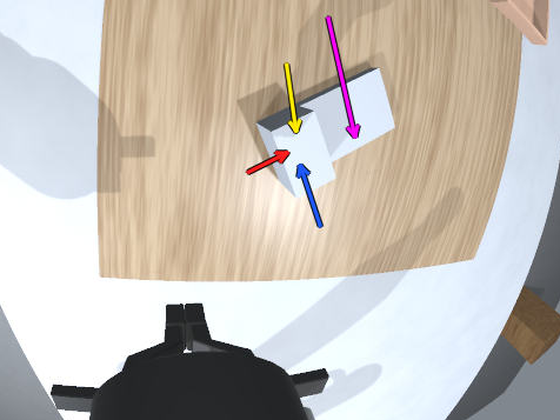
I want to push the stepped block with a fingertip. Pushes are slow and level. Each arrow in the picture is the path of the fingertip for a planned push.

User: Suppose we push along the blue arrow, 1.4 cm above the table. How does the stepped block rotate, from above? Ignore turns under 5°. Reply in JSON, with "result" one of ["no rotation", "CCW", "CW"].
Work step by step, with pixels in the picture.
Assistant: The push goes from [320, 225] to [300, 165].
In the picture, it goes mostly up.
The center of mass is at [319, 134].
The push's line passes left of the center of mass.
Pushing up, left of the center of mass, turns it clockwise.
Answer: {"result": "CW"}
